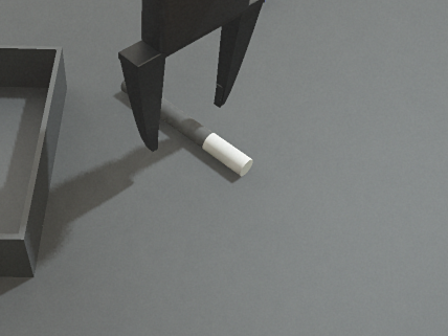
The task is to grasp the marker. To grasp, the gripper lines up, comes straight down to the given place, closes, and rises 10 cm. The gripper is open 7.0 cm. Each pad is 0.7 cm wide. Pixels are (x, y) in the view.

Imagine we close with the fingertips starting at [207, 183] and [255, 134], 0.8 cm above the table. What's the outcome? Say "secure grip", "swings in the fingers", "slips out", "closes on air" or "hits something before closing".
secure grip
